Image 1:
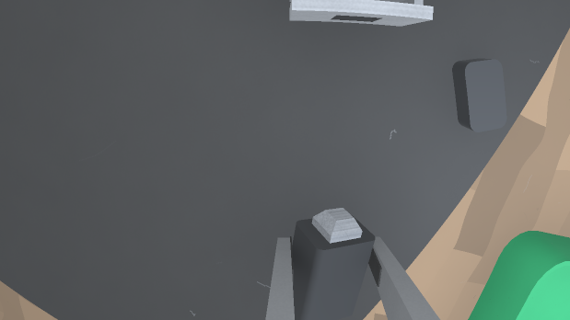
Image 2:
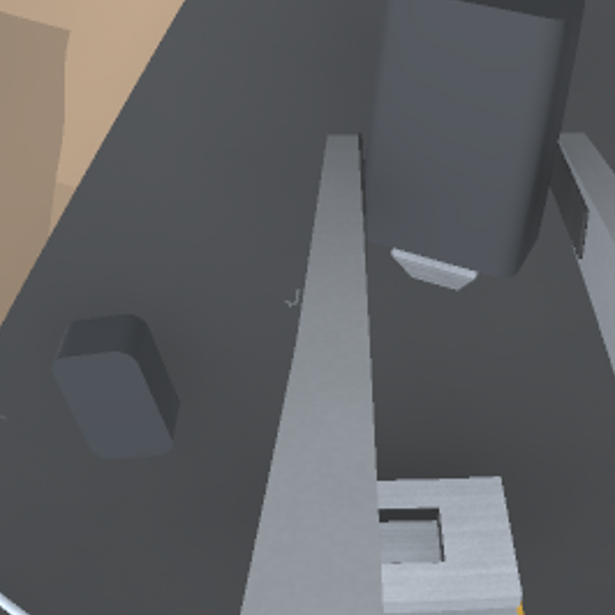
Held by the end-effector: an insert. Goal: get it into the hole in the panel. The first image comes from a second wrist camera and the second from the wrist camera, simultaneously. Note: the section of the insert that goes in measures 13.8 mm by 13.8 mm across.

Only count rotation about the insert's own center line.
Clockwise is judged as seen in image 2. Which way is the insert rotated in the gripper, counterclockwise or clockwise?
Clockwise

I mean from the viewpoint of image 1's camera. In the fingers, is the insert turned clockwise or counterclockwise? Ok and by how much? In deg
24 deg counterclockwise

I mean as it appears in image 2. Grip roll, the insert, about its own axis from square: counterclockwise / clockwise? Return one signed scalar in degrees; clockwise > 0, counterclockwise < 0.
+24

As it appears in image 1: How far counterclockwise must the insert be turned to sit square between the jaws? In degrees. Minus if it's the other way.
-24
